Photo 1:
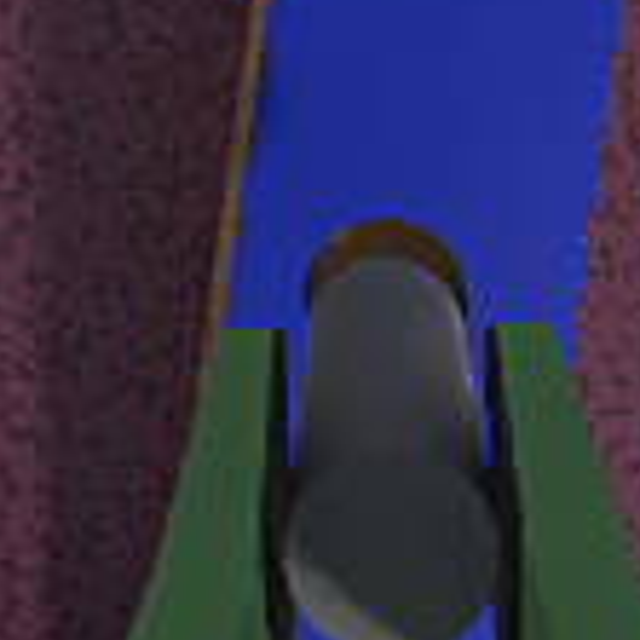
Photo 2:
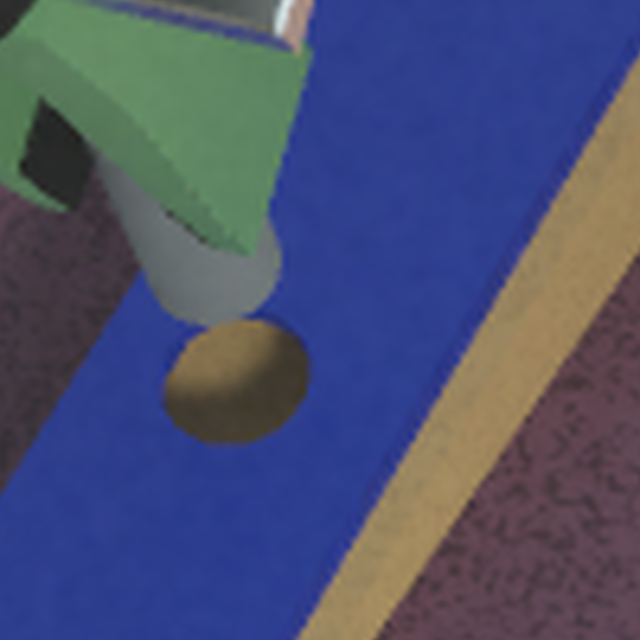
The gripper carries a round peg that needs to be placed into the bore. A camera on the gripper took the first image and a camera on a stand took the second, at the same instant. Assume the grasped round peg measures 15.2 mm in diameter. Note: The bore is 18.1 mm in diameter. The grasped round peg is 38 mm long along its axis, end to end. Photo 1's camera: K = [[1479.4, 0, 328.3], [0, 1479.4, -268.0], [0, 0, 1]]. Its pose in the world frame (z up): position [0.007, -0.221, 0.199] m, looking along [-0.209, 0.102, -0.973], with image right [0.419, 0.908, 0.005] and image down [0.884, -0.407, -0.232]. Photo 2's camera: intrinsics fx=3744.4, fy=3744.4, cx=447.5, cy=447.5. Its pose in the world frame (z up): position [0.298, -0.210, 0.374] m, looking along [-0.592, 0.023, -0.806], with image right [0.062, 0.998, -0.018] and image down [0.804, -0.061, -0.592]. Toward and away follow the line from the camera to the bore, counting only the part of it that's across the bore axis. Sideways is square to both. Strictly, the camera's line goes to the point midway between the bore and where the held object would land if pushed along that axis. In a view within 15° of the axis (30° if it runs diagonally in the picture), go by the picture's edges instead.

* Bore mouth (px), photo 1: (383, 300)
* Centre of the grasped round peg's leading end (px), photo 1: (384, 336)
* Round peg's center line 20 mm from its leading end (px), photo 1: (387, 435)
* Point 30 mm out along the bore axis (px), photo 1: (387, 422)
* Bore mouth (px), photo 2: (234, 376)
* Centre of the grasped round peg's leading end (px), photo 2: (214, 264)
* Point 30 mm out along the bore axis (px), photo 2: (186, 255)
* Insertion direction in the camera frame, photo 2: [0.12, 0.42, 0.90]
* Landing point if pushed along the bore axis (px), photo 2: (245, 346)
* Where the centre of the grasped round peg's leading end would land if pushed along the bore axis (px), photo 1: (382, 263)
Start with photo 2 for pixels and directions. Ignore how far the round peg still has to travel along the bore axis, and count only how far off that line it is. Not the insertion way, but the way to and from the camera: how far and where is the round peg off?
3 mm too far from the camera
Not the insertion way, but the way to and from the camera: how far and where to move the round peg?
3 mm closer to the camera
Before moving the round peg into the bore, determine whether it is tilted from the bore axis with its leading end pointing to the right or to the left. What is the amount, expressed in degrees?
1° right
